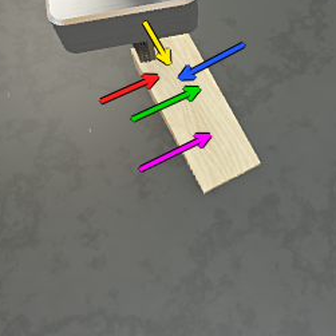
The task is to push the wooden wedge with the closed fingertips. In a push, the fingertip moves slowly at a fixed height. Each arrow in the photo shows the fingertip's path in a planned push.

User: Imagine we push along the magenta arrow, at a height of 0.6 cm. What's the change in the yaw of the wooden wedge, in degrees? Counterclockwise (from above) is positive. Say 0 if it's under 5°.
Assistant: 25
